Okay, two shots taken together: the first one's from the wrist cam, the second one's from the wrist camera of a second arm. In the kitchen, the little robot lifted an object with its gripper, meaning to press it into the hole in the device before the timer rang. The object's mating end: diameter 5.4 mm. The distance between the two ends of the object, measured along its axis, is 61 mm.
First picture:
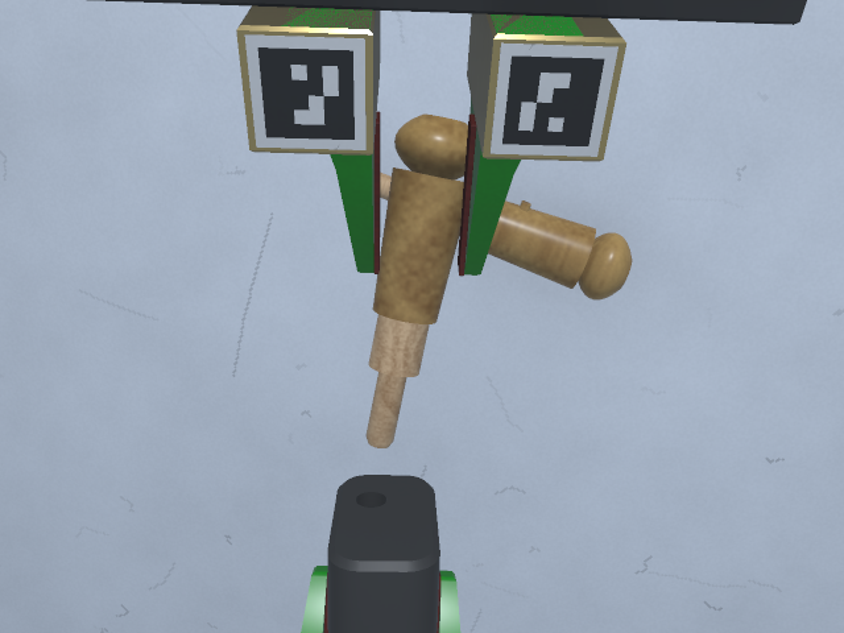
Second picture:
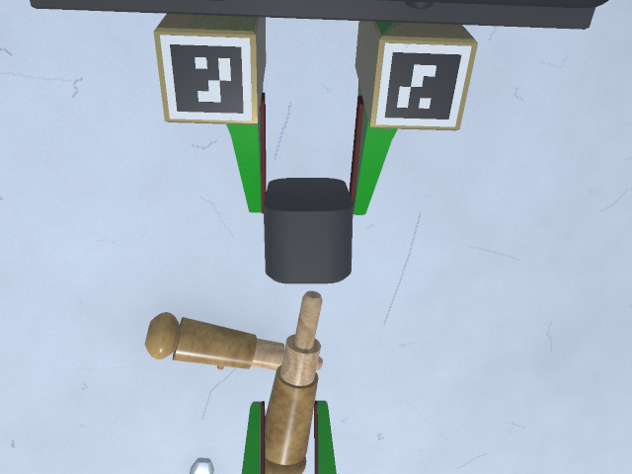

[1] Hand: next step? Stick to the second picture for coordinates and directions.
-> Tilt the object's rear end 10° to the right and 3° toward the viewer, pivoting on its leading end. Shift the object 1.3 mm to the right. Then slide it straight in.
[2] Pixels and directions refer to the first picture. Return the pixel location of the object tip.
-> [378, 444]
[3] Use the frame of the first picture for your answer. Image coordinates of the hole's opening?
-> [371, 499]
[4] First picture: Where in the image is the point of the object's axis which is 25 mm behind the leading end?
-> [404, 318]
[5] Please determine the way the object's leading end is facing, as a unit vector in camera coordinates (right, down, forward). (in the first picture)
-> [-0.20, 0.96, 0.20]
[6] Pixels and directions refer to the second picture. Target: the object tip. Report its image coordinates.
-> [313, 294]
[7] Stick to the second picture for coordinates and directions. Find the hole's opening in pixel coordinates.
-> [318, 252]
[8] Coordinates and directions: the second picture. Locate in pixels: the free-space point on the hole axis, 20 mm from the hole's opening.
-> [318, 322]
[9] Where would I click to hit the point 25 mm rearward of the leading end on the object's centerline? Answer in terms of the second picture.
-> [297, 372]
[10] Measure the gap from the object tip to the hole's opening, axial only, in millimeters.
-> 11.8
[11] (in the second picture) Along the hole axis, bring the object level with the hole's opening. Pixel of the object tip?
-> [313, 252]
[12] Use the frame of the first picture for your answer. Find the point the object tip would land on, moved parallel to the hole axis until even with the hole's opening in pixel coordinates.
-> [377, 499]
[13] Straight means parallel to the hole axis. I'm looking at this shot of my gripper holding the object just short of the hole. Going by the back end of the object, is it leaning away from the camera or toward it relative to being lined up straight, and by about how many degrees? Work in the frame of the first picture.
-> Away from the camera, 3°
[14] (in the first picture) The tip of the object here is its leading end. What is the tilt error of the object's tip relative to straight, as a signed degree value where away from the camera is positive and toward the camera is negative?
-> -3°
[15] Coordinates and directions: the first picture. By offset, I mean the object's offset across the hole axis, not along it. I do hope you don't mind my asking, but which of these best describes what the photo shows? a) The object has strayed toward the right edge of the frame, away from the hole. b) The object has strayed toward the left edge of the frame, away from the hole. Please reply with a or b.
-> a
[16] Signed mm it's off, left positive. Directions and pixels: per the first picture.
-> -1.3 mm
